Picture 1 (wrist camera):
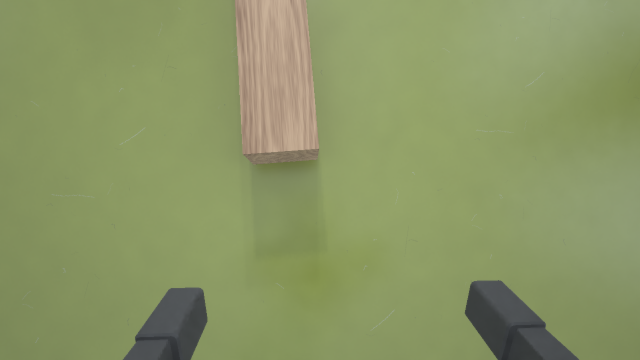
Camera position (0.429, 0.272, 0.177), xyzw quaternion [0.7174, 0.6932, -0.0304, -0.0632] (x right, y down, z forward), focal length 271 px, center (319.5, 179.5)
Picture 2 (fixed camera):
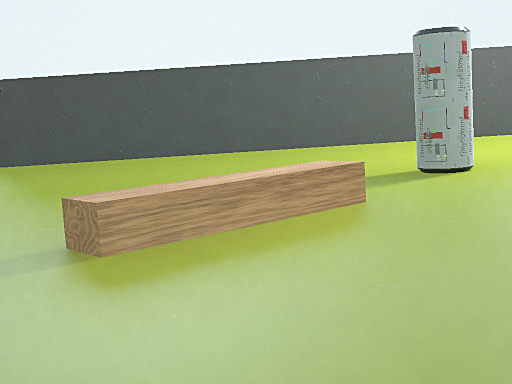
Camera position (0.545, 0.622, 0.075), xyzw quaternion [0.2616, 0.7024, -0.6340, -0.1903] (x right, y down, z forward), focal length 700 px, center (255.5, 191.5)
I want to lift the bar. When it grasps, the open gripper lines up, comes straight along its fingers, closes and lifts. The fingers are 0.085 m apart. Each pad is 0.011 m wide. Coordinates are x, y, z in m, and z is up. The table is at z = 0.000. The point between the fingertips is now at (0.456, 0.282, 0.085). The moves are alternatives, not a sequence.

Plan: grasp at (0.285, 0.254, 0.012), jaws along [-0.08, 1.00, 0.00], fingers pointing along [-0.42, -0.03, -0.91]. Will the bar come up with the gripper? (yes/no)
yes

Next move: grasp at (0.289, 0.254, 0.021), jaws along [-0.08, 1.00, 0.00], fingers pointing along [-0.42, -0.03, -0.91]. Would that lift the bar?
Yes.

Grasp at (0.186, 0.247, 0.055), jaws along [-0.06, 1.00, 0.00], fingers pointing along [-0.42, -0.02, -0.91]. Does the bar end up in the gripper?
No

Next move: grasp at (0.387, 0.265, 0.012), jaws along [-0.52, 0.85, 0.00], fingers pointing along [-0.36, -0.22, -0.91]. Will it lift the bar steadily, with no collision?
No

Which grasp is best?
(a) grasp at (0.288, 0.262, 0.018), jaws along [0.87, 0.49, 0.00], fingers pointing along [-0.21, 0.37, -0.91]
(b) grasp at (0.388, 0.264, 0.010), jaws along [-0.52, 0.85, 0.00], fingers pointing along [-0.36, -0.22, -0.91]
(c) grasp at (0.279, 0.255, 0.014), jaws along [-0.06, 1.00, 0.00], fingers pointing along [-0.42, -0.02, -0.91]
(c)
